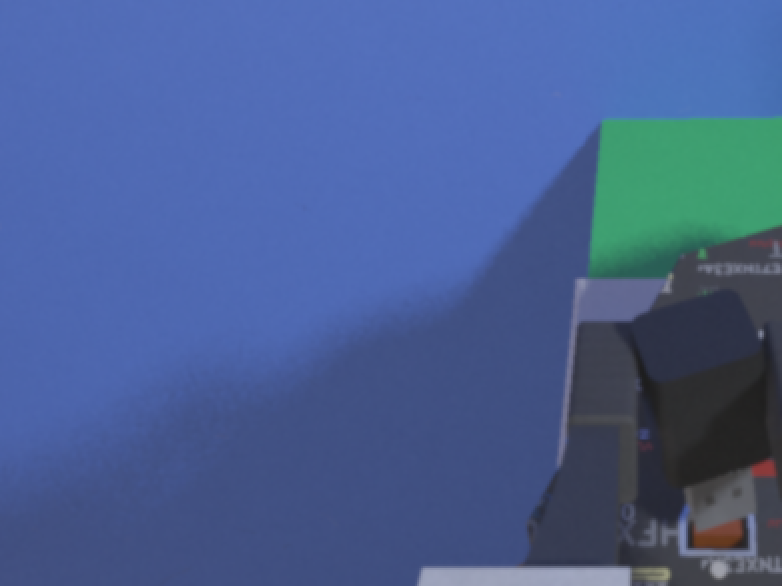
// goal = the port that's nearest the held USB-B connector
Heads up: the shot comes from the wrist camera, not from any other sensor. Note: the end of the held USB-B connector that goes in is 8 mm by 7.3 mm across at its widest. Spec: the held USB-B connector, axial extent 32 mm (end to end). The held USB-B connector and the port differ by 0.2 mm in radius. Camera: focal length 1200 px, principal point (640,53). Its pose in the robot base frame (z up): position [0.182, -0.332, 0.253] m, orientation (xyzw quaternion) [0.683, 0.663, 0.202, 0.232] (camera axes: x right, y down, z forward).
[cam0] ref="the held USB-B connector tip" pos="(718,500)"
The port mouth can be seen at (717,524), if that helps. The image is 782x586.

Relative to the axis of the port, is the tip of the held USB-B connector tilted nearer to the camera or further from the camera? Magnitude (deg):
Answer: 0°

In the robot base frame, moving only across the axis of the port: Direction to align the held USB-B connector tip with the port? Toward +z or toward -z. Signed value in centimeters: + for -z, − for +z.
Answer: 0.0

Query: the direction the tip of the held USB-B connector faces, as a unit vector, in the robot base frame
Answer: [1.00, 0.08, 0.01]

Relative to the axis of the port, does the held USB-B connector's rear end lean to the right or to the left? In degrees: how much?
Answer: 5° left

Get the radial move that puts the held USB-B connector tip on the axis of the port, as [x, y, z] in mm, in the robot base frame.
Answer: [0.0, -0.1, -0.4]

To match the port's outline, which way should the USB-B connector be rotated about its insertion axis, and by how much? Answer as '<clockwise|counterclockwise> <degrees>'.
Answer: clockwise 18

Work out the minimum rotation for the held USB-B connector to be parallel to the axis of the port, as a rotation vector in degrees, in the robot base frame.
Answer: [0, 0, -5]

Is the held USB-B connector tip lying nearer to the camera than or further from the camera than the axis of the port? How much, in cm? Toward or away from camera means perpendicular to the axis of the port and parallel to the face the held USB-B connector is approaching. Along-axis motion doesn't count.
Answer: 0.0 cm

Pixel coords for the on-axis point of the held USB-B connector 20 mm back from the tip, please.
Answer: (704,401)

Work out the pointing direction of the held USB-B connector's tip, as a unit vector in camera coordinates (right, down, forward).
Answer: [0.12, 0.81, 0.57]

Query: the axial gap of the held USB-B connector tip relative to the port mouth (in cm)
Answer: 0.6

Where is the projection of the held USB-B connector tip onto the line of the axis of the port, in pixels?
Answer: (717,497)

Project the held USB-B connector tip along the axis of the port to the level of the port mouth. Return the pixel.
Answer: (718,527)
